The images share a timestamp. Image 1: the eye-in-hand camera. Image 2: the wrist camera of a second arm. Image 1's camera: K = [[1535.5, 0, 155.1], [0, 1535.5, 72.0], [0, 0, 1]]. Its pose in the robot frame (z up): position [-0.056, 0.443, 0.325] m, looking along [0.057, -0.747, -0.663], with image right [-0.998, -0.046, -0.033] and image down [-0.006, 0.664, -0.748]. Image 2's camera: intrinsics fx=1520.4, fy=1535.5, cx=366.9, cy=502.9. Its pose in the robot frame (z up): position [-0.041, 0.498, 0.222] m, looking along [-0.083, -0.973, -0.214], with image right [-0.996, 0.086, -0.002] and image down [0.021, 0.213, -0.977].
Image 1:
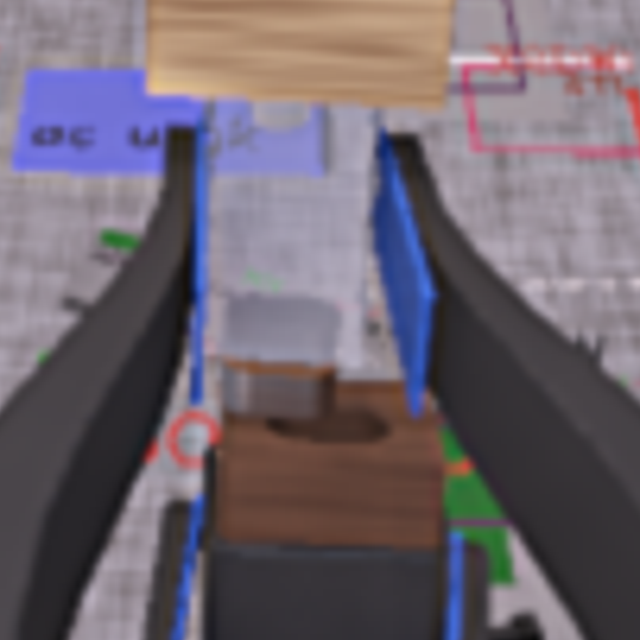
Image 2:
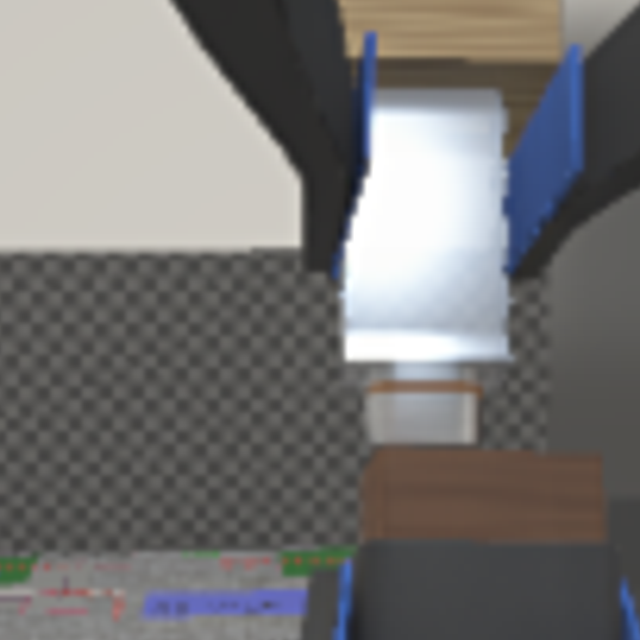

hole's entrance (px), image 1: (328, 421)
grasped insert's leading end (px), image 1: (277, 403)
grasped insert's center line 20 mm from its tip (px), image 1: (287, 225)
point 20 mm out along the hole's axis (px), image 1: (341, 246)
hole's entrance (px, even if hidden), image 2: (477, 467)
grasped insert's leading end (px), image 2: (424, 449)
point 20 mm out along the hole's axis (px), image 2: (475, 277)
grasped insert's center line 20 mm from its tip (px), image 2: (422, 261)
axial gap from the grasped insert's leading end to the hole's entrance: 1.8 mm
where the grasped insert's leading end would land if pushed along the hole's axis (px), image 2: (424, 466)
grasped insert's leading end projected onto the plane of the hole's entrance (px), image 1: (276, 418)

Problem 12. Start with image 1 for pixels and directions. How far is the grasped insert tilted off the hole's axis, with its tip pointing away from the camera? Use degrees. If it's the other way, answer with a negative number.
-2
